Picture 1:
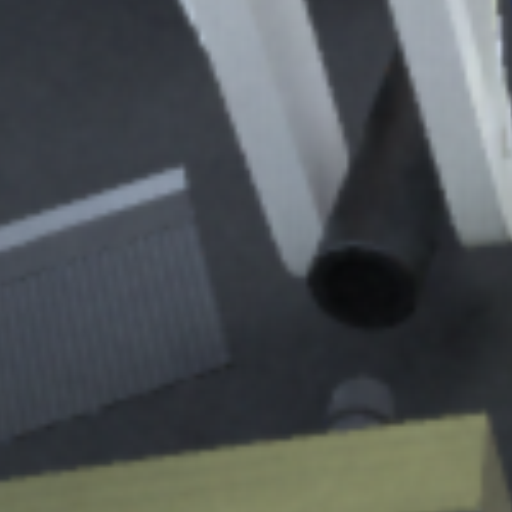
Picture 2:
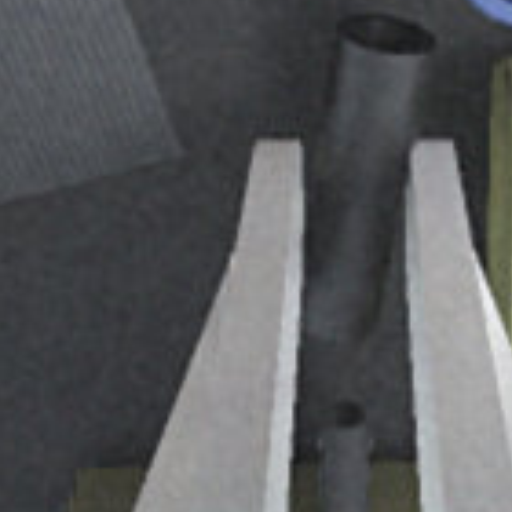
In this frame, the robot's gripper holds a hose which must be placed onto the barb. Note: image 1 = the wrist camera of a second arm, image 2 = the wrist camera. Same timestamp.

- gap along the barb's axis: 14.9 mm
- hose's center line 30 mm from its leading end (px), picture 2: (378, 78)
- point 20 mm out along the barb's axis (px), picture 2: (347, 277)
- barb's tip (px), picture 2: (345, 415)

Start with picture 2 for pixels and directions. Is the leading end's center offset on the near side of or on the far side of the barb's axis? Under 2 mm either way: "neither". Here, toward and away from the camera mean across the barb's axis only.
neither
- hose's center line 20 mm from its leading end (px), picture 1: (412, 150)
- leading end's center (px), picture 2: (334, 315)
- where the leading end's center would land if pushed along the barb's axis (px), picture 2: (333, 416)
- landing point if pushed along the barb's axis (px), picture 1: (346, 400)
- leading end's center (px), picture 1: (362, 288)
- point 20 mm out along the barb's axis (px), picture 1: (383, 252)
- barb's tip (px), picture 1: (363, 400)

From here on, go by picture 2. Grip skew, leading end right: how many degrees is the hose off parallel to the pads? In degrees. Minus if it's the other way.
-9.1

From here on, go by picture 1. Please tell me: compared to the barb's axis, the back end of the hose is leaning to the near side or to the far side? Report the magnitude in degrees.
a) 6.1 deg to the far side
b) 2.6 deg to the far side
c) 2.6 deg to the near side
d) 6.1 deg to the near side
c
